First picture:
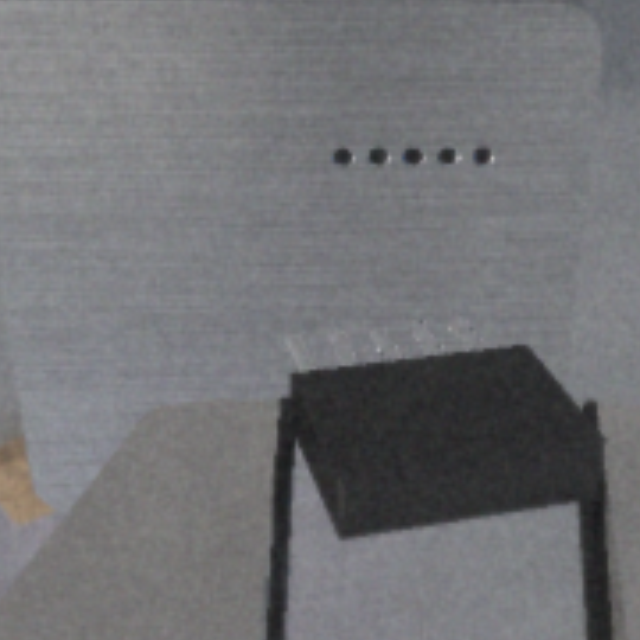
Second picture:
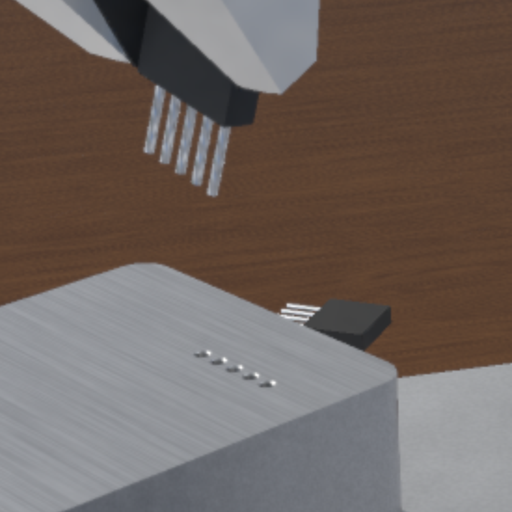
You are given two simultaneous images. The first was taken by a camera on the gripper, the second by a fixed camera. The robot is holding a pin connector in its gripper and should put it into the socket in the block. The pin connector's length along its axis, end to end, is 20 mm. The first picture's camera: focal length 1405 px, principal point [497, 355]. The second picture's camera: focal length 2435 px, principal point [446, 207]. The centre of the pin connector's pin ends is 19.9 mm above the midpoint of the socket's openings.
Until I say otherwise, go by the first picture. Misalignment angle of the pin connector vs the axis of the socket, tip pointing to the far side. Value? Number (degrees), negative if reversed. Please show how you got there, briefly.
Tip at [377, 331]
10 mm back along its center line: [422, 403]
If it were straight, that would be at [389, 430]
The difference has a component of 18.2 px to the near side
At about 14.51 px/mm, that's 18.2 / 14.51 = 1.3 mm
Its rear end leans asin(1.3 / 10) = 7° that way, so its tip points to the far side
So: 7
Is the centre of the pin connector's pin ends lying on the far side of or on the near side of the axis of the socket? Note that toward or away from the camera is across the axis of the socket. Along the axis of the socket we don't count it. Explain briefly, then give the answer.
The first picture: tip at [377, 331], socket at [413, 157]
The second picture: tip at [180, 172], socket at [234, 368]
Let g be the gap along the axis, d the offset away from the first picture's camera, and s the offset to the right in the first picture
s ≈ -4.3 mm
In the first picture it looks 9.9 mm out along the axis: 0.45 g + 0.89 d + 0.04 s = 9.9
In the second picture it looks 19.0 mm out along the axis: 0.91 g - 0.29 d - 0.28 s = 19.0
Solving: g = 19.9 mm, d = 1.2 mm
So: far side
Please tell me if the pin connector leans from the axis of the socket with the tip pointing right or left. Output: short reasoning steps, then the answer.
Tip at [377, 331]
10 mm back along its center line: [422, 403]
If it were straight, that would be at [389, 430]
The difference has a component of 36.4 px right
At about 18.2 px/mm, that's 36.4 / 18.2 = 2.0 mm
Its rear end leans asin(2.0 / 10) = 12° that way, so its tip points left
So: left
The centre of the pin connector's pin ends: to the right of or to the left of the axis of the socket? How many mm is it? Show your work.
Tip at [377, 331], socket at [413, 157]
Gap along the axis ≈ 19.9 mm
Pushed straight in, it lands at [358, 182]
Its miss has a component of 59.0 px left
Scale that way ≈ 13.83 px/mm
Offset = 59.0 / 13.83 = 4.3 mm
So: 4.3 mm left
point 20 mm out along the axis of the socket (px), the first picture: [443, 303]
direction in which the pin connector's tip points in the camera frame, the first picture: [-0.32, -0.41, 0.85]
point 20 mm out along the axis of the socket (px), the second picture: [222, 175]
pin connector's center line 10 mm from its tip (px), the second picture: [198, 75]
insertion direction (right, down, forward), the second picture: [0.02, 0.94, 0.35]
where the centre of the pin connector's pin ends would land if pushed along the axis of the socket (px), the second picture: [193, 363]
